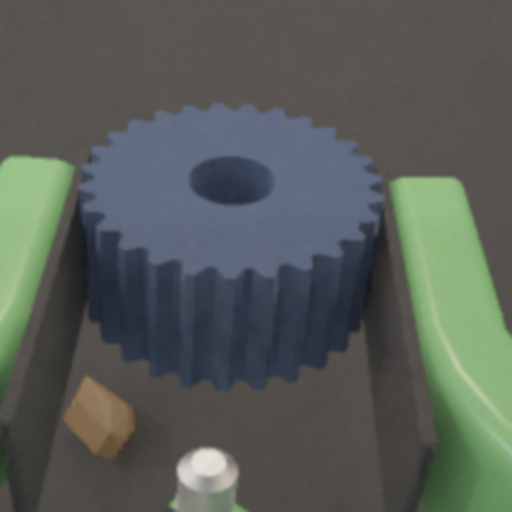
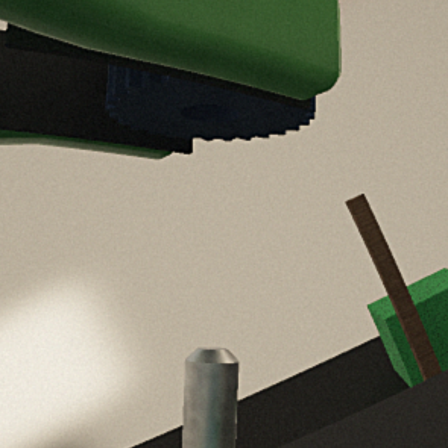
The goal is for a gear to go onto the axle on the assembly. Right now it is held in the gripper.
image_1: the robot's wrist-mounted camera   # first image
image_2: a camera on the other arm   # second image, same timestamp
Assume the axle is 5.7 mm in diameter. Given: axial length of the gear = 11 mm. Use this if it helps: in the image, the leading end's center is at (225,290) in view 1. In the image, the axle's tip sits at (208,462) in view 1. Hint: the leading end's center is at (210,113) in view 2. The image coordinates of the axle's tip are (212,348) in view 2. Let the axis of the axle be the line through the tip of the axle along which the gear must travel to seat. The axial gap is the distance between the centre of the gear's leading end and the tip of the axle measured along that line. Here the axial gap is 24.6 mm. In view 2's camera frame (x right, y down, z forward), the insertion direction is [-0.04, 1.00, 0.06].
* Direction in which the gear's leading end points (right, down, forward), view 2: [-0.03, 1.00, 0.04]
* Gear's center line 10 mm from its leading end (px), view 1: (231,188)

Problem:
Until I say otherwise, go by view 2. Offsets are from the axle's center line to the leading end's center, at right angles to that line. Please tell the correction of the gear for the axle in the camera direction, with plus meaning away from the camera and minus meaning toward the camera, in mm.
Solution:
+1.1 mm

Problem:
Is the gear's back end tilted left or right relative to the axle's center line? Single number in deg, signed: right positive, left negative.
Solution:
0
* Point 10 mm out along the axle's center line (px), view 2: (216,252)
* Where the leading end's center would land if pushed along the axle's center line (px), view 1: (211,474)
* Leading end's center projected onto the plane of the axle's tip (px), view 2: (201,349)

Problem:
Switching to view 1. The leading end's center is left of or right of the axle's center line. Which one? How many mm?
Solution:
Right, 0.4 mm

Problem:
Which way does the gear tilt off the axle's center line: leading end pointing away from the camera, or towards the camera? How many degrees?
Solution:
0°
